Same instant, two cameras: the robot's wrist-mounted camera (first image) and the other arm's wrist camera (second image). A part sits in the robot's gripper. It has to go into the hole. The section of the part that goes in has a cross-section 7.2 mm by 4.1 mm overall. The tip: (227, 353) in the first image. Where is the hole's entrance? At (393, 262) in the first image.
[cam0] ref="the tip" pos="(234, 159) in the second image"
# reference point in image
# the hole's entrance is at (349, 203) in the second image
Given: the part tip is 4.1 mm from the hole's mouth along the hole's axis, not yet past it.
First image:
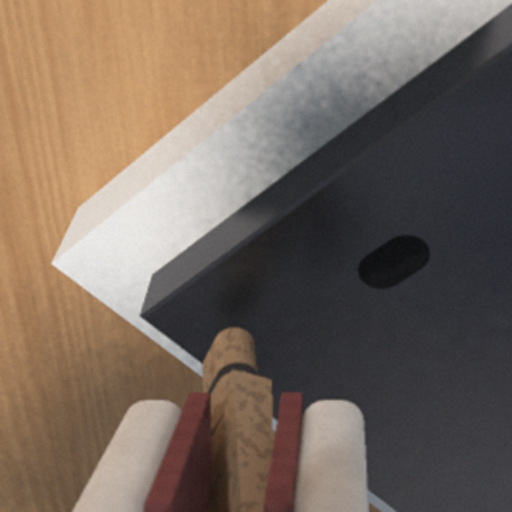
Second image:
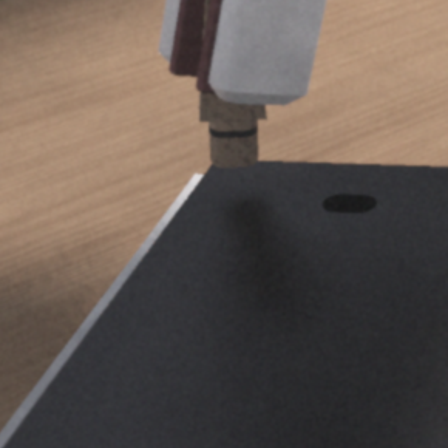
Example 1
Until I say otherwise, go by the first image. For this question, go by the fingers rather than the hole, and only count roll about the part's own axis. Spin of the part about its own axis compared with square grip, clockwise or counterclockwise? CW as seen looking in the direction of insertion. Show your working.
Across its tip, its midline runs from (209, 348) to (246, 357)
Square in the fingers, that would run from (207, 355) to (247, 350)
So it's rolled about 26° clockwise
Answer: clockwise
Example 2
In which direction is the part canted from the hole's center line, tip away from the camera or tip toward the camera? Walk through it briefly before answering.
Tip at (227, 353)
10 mm back along its center line: (232, 425)
If it were straight, that would be at (215, 431)
The difference has a component of 5.2 px toward the camera
At about 7.3 px/mm, that's 5.2 / 7.3 = 0.7 mm
Its rear end leans asin(0.7 / 10) = 4° that way, so its tip points away from the camera
Answer: away
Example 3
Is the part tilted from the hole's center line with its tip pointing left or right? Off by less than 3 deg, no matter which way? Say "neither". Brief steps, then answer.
Tip at (227, 353)
10 mm back along its center line: (232, 425)
If it were straight, that would be at (215, 431)
The difference has a component of 17.7 px right
At about 10.71 px/mm, that's 17.7 / 10.71 = 1.7 mm
Its rear end leans asin(1.7 / 10) = 10° that way, so its tip points left
Answer: left
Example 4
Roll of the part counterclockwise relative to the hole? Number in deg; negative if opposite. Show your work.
Across its tip, its midline runs from (209, 348) to (246, 357)
Matched to the hole, that would run from (213, 343) to (241, 363)
So it's rolled about 22° counterclockwise
Answer: 22
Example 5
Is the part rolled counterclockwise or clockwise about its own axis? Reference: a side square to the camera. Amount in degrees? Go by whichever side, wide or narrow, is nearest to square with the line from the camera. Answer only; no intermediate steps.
clockwise, 26 deg
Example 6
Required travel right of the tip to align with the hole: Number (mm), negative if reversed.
16.7
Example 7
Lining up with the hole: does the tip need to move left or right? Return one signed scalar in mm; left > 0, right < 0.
-16.7
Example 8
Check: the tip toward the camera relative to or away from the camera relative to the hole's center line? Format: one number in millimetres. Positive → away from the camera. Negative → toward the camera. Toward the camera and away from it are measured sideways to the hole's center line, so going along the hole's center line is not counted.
9.7
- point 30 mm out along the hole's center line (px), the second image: (324, 10)
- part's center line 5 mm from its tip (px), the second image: (233, 132)
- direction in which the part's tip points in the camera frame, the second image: [-0.10, 0.81, 0.58]
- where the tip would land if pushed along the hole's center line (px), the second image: (239, 182)
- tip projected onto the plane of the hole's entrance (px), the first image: (232, 325)
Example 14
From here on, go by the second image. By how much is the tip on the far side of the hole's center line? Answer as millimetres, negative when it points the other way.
11.4
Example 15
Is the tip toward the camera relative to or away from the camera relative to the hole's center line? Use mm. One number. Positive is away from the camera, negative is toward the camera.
11.4
